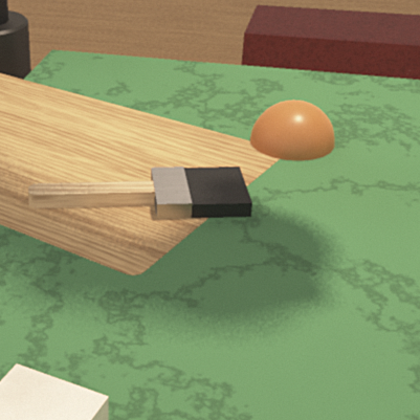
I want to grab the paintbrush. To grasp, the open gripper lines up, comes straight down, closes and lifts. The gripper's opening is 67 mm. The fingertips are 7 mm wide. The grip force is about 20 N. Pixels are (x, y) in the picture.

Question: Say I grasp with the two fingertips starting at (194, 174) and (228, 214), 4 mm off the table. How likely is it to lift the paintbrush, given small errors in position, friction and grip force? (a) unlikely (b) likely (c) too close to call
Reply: c
